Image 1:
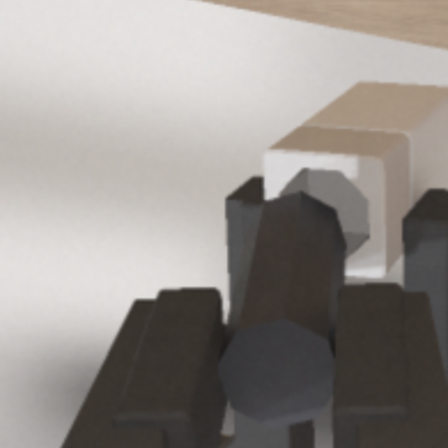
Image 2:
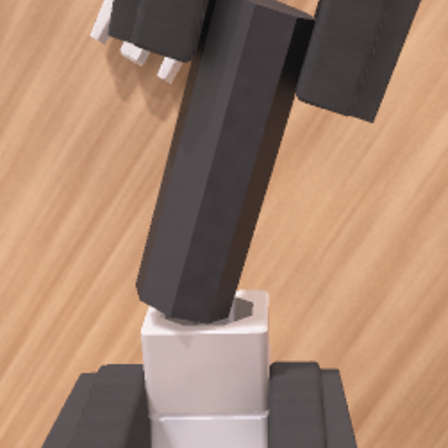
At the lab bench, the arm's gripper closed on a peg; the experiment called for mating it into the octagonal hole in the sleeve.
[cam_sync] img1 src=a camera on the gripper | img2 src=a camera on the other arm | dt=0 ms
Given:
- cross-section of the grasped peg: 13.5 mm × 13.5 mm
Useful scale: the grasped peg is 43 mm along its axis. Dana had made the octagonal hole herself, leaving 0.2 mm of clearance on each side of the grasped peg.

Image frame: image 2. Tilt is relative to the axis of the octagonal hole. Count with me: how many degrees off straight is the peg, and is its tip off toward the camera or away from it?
3 degrees, away from the camera.
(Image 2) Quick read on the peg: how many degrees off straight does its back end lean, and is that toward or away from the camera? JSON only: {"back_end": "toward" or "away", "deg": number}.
{"back_end": "toward", "deg": 3}
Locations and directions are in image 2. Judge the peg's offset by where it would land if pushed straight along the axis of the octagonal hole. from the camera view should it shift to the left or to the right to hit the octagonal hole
to the right
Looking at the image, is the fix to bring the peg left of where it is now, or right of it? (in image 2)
The fix is to bring it right.
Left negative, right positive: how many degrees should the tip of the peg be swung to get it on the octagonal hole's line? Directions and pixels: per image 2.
18°
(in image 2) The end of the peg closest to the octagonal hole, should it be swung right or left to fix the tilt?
It should be swung right.
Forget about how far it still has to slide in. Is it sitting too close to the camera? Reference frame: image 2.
Yes
